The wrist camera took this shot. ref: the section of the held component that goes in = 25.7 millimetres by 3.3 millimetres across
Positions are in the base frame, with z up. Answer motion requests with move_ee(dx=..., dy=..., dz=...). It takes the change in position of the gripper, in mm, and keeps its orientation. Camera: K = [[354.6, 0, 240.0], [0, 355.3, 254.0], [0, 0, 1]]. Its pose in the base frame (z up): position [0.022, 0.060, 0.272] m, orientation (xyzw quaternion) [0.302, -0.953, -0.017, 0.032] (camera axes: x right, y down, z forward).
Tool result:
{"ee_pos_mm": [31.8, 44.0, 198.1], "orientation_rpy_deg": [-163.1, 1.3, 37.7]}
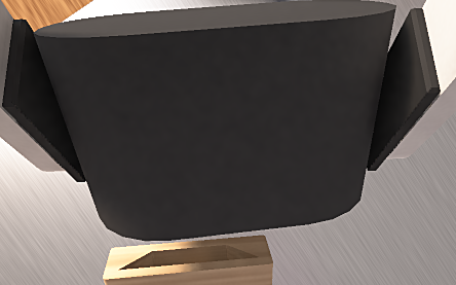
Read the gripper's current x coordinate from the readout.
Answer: 31.8
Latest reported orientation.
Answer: [-163.1, 1.3, 37.7]
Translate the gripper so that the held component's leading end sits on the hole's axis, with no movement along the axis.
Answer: move_ee(dx=8.9, dy=7.0, dz=-0.2)
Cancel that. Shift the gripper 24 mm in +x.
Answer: move_ee(dx=24.0, dy=0.0, dz=0.0)
